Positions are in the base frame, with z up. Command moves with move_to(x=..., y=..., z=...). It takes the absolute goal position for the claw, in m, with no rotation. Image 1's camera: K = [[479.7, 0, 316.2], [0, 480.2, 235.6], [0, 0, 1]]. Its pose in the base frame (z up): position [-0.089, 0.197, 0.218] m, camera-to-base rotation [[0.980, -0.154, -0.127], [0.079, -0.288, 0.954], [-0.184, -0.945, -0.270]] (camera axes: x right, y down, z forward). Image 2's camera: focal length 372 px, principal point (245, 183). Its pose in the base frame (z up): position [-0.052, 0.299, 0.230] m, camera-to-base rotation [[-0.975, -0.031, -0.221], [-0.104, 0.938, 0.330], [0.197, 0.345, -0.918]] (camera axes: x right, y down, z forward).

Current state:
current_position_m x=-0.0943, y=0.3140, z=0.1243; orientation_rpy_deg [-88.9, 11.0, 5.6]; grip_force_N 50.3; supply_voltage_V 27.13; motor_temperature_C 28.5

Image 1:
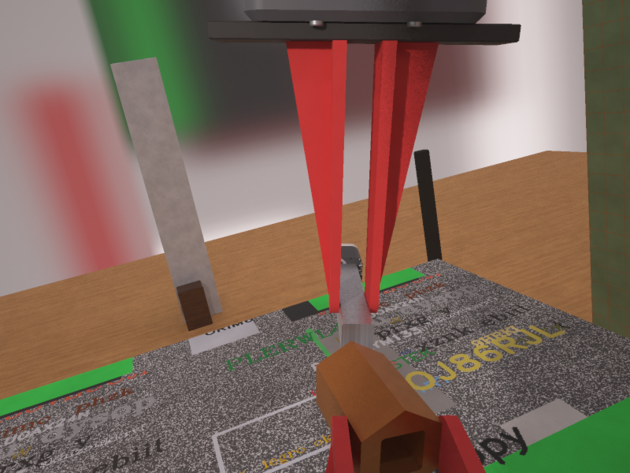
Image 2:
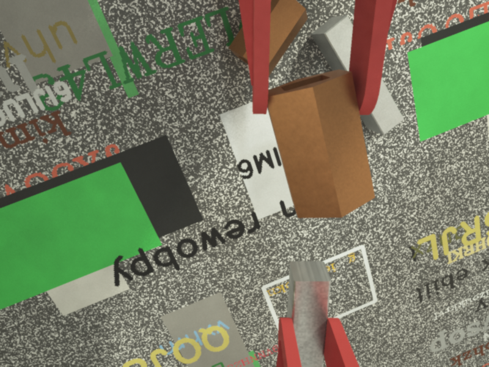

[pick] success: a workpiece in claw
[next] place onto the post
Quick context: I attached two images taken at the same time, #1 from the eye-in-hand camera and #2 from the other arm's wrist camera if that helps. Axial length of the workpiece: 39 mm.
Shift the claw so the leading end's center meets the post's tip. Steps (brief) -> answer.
Now at x=-0.0943, y=0.3140, z=0.1243
Move by x=0.0027, y=0.0273, z=-0.0005
x: -0.0943 + 0.0027 = -0.0916
y: 0.3140 + 0.0273 = 0.3413
z: 0.1243 - 0.0005 = 0.1238
So: move_to(x=-0.0916, y=0.3413, z=0.1238)
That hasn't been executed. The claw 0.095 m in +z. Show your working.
Now at x=-0.0943, y=0.3140, z=0.1243
Move by x=0.0000, y=0.0000, z=0.0950
x: -0.0943 + 0.0000 = -0.0943
y: 0.3140 + 0.0000 = 0.3140
z: 0.1243 + 0.0950 = 0.2193
So: move_to(x=-0.0943, y=0.3140, z=0.2193)
